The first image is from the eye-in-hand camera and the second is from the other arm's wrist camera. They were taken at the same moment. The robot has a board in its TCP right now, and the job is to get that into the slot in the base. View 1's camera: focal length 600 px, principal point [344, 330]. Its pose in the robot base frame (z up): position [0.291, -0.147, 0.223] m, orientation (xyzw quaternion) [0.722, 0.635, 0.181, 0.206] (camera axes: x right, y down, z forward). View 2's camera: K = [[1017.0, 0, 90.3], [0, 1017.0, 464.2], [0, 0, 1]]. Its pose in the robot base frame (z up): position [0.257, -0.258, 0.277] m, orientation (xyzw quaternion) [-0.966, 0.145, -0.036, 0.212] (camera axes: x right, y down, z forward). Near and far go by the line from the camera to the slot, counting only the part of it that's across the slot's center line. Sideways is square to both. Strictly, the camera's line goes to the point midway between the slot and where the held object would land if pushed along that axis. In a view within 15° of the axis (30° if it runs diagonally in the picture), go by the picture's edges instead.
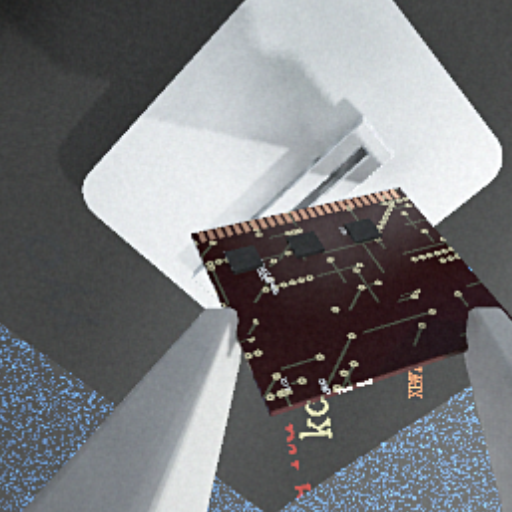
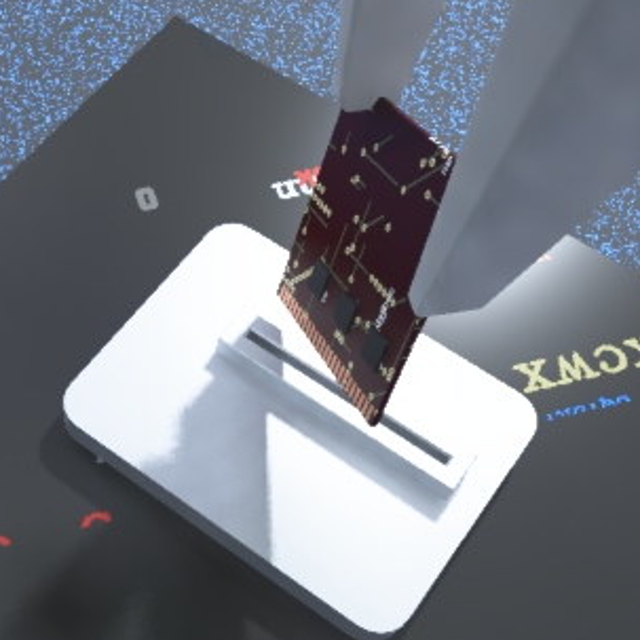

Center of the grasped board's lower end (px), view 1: [301, 211]
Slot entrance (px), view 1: [286, 220]
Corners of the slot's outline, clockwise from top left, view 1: [214, 279], [361, 147], [368, 154], [220, 285]
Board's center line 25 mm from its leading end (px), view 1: [345, 278]
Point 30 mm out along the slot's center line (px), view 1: [275, 272]
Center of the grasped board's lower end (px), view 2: [321, 355]
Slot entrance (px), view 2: [345, 394]
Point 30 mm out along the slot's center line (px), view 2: [380, 321]
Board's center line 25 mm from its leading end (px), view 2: [363, 251]
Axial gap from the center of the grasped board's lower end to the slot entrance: 11.2 mm
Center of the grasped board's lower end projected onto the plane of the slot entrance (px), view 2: [311, 381]
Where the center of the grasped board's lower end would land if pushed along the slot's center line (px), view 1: [303, 195]

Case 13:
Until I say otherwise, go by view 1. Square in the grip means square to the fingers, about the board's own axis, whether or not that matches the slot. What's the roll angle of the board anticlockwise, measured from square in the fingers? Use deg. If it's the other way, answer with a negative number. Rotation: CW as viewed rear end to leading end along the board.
-4

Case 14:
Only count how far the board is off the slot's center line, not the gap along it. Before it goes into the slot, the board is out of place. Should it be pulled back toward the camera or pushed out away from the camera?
Pushed out

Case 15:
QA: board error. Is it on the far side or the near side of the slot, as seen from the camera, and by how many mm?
Near side, 7.6 mm

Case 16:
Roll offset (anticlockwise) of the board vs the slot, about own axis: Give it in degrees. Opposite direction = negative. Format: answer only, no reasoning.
-42

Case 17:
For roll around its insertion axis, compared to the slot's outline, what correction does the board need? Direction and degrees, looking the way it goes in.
Counterclockwise 42°

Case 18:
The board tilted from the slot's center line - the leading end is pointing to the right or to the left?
Left

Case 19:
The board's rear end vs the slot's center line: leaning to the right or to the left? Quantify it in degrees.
28° right

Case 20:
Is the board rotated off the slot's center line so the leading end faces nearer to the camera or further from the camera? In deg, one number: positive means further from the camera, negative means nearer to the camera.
-11

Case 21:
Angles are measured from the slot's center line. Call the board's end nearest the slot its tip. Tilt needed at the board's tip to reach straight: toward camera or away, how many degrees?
Away, 11°
